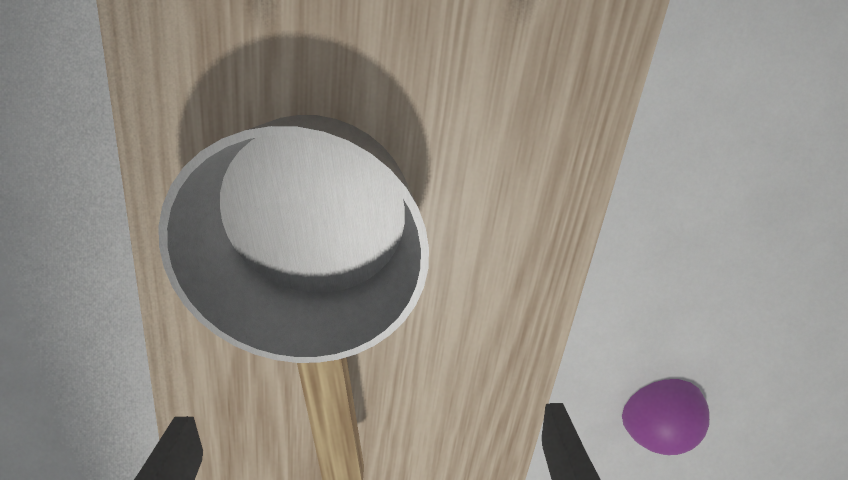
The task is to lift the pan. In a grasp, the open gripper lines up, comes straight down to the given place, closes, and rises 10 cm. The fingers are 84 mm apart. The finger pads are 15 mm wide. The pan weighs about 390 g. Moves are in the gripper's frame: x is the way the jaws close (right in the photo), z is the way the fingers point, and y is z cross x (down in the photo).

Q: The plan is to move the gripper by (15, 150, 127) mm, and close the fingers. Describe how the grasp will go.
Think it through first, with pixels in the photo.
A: Open fingertips: (351, 450) and (492, 444)
Their height above the table: 31 mm
Way in: a finger hits the pan at (347, 466).
Answer: A finger hits the pan on the way in.

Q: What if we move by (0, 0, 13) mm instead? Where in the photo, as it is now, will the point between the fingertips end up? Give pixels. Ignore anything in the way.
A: (375, 389)

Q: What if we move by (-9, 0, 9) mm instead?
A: (339, 401)

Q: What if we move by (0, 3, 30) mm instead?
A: (378, 360)

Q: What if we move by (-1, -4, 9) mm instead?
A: (370, 388)

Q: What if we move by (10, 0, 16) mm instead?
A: (412, 381)

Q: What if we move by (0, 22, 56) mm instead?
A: (384, 354)

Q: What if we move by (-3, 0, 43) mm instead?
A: (369, 325)

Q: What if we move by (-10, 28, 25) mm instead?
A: (348, 433)
